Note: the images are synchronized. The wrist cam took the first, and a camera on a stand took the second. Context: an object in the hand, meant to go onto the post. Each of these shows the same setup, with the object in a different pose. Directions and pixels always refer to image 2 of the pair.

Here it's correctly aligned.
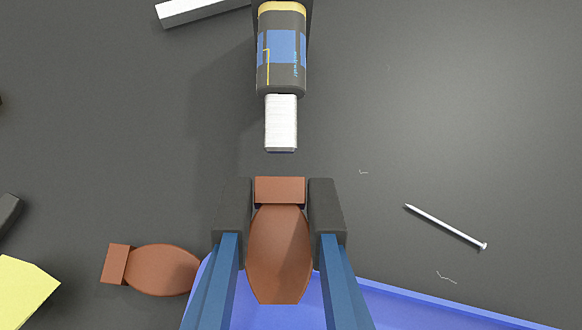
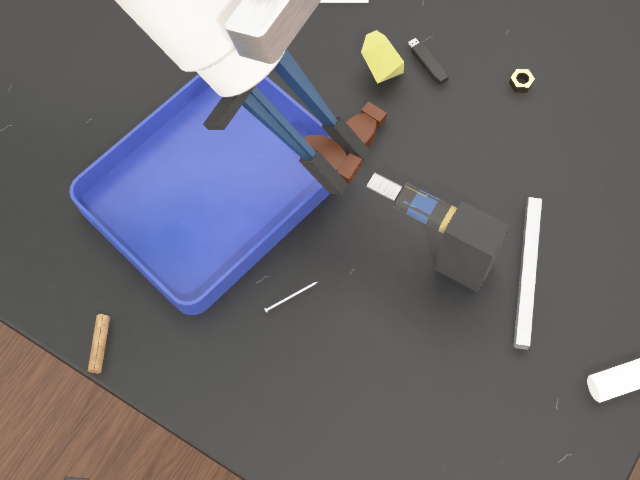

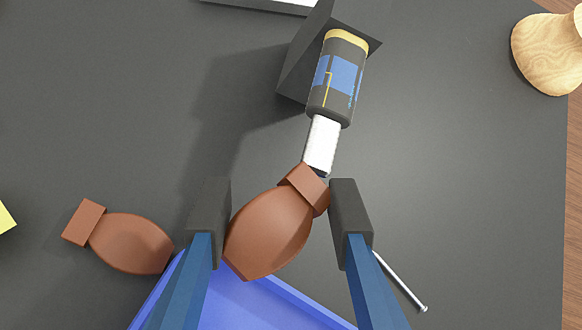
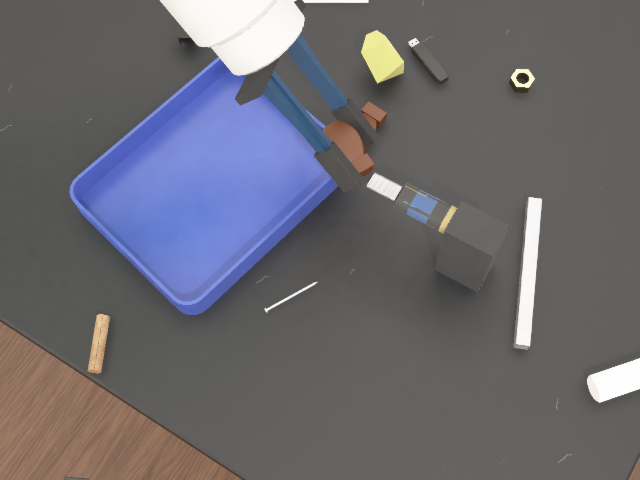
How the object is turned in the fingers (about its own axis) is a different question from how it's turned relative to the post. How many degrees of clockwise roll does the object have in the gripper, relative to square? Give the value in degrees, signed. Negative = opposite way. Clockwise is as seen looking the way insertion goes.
26
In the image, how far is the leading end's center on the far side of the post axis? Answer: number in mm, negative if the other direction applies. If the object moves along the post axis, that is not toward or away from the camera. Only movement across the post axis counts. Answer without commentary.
-3.3
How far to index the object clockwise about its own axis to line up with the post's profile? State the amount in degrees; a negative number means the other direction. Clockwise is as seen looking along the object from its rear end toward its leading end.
0
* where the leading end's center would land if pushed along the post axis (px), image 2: (369,176)
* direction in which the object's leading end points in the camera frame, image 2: [0.52, 0.79, -0.32]

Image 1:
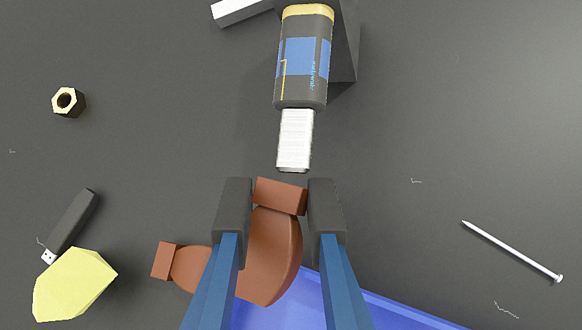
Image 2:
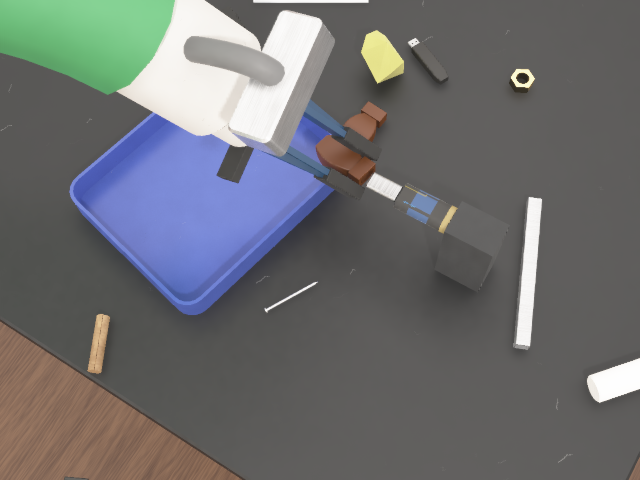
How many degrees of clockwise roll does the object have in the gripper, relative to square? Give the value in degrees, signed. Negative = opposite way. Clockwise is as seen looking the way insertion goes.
-22
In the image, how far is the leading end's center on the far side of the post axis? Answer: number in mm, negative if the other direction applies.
4.7
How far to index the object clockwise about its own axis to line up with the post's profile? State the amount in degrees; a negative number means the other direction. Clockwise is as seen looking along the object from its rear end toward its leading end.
5
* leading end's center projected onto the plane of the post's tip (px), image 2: (371,177)
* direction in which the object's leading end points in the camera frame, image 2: [0.74, 0.56, -0.37]

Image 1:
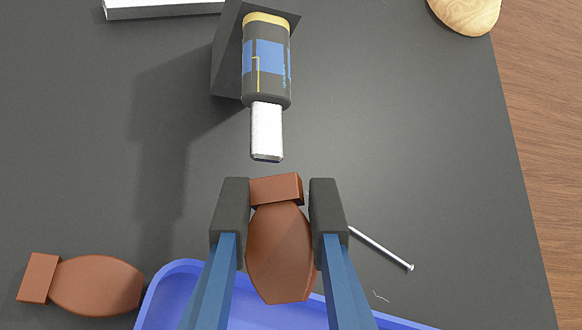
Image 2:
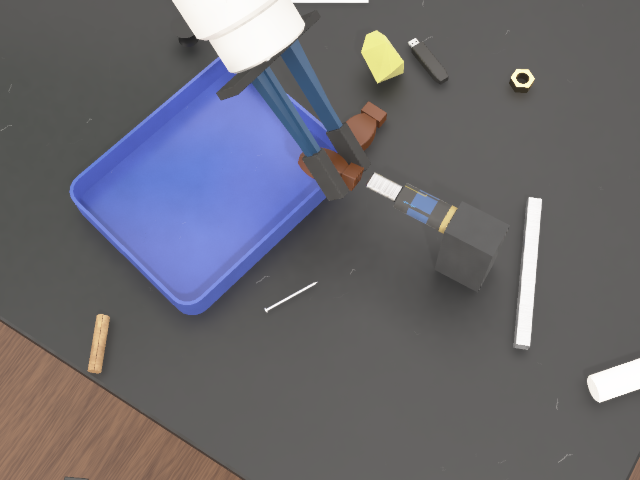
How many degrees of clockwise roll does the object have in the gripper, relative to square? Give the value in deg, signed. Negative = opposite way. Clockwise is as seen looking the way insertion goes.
-14
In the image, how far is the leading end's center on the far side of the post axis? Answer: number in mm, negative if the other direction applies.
-0.6
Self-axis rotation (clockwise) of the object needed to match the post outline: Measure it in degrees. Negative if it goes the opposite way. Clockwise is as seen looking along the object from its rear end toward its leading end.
33
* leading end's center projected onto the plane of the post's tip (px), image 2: (366,183)
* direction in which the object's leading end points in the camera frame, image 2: [0.90, 0.40, -0.19]

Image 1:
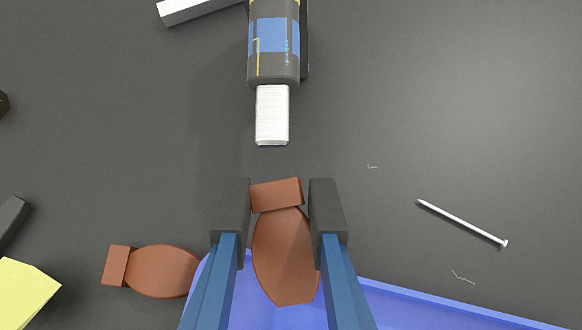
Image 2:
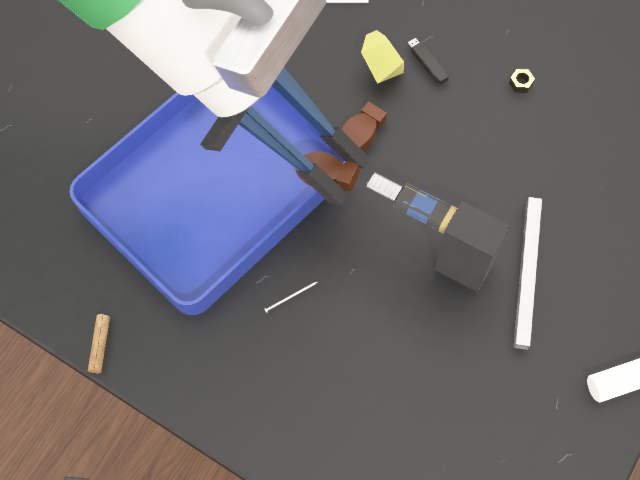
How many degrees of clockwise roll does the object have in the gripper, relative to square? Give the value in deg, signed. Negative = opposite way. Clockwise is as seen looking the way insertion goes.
-9
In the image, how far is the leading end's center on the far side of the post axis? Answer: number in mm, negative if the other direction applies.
6.8
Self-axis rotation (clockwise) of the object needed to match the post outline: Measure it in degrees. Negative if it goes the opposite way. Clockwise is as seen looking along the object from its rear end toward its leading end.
6
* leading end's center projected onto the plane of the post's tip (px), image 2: (368,184)
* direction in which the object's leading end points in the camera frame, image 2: [0.91, 0.23, -0.34]
